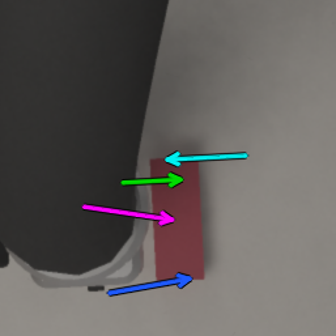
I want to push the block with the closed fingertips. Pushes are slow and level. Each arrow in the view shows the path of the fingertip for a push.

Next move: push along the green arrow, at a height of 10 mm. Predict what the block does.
It slides, and turns clockwise by about 25° (seen from above).

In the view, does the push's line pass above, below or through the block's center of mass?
Above it

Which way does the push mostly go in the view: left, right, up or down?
right
